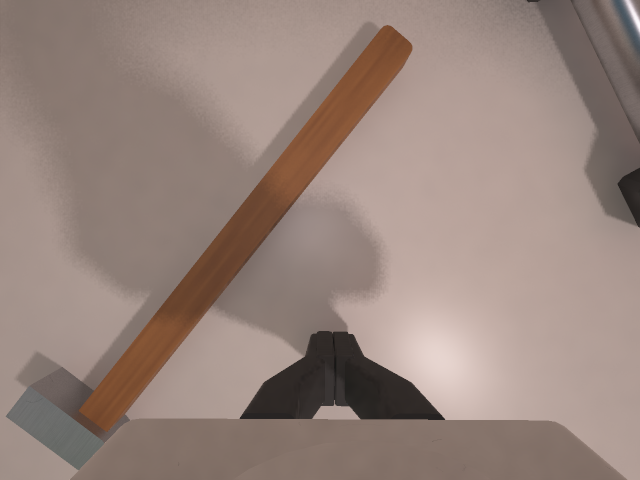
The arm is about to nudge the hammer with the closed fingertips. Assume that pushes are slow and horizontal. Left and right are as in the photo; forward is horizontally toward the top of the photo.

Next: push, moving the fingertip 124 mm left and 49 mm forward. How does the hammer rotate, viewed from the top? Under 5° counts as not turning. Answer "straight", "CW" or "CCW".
CCW
